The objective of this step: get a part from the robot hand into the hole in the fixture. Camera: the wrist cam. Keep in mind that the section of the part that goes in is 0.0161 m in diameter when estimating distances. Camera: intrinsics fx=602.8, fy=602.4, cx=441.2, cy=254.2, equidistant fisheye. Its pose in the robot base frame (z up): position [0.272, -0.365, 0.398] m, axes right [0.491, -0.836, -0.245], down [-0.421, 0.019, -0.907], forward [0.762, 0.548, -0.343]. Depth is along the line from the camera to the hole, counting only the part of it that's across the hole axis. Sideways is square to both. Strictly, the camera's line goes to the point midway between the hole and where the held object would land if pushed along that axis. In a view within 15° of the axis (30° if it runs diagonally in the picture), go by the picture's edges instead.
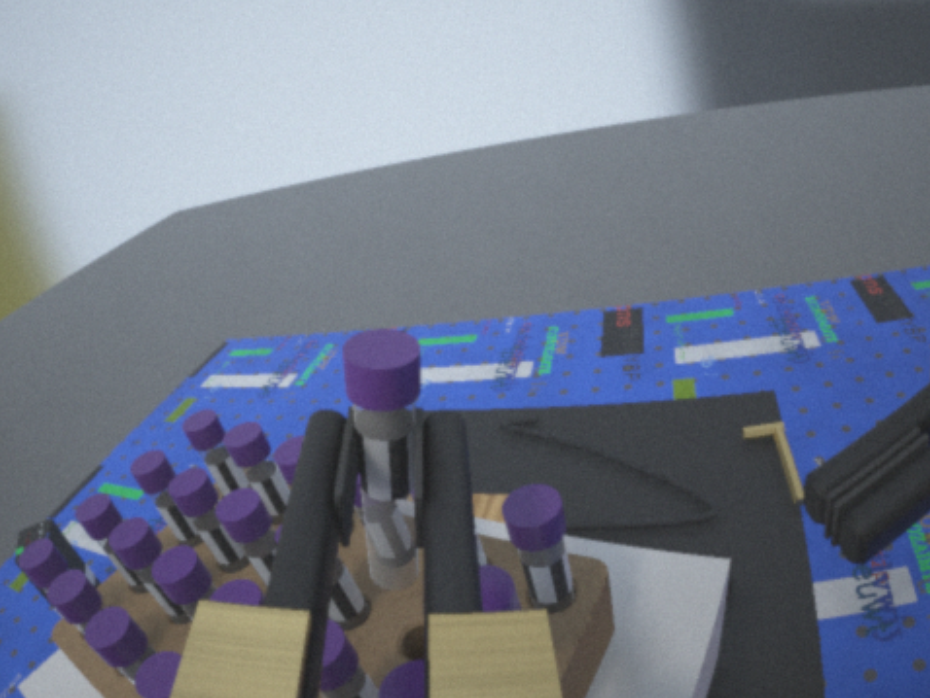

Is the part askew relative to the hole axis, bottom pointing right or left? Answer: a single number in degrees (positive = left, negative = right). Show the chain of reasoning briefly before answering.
Bottom at [394, 573]
50 mm back along its center line: [387, 466]
If it were straight, that would be at [344, 466]
The difference has a component of 38.8 px right
At about 3.49 px/mm, that's 38.8 / 3.49 = 11.1 mm
Its rear end leans asin(11.1 / 50) = 13° that way, so its bottom points left
Final answer: 13
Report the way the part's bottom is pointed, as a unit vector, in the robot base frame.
[-0.10, 0.23, -0.97]
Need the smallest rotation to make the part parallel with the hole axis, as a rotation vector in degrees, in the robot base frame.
[-14, -6, 0]
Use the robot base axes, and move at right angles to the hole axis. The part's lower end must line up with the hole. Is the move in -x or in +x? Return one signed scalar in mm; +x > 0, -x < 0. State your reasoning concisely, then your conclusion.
Move right ≈ -2.2 mm, along [0.80, -0.59, 0.00]
Move away from the camera ≈ -4.9 mm, along [0.59, 0.80, 0.00]
x: -2.2 × 0.8 + -4.9 × 0.59 = -4.7 mm
Final answer: -4.7
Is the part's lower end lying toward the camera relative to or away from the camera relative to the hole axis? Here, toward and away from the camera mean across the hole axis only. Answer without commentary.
away
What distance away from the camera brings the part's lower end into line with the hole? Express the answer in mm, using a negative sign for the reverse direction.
-4.9
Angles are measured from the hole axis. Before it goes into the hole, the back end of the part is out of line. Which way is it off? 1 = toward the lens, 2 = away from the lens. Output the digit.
1
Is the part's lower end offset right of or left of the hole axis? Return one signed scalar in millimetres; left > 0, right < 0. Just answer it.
-2.2
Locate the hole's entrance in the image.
[422, 640]
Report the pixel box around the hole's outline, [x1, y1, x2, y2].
[400, 622, 445, 660]
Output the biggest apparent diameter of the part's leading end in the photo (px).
43
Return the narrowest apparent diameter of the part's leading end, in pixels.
33
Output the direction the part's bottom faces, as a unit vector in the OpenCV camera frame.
[-0.01, 0.92, 0.38]
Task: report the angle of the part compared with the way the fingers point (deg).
90
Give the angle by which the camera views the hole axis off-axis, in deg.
36
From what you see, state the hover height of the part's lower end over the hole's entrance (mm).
36.0
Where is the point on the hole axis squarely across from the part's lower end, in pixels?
[393, 585]
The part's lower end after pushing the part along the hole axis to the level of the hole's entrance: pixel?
[423, 629]
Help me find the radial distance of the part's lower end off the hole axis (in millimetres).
5.3
